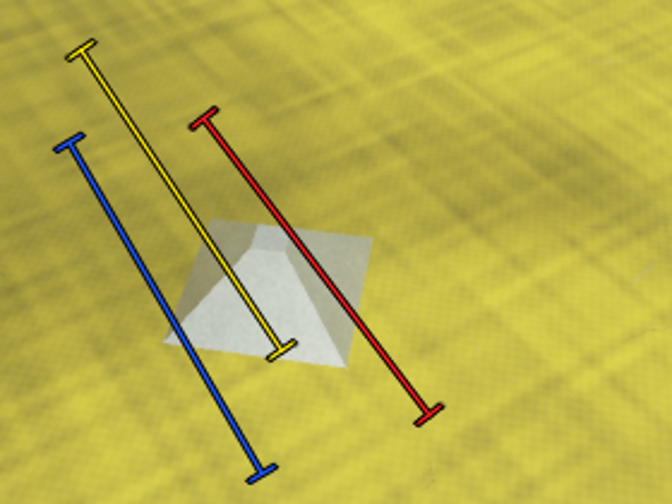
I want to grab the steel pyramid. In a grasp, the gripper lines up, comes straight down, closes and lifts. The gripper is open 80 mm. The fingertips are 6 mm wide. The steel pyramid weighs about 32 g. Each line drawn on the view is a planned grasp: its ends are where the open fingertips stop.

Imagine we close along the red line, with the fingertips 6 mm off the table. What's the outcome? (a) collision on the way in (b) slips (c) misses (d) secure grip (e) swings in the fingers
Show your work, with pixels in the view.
Open fingertips: (203, 118) and (429, 414)
Way in: clear.
The fingers overlap it by 5 mm from their tips.
They meet a corner or a slope.
That's too steep for friction to hold.
Answer: b
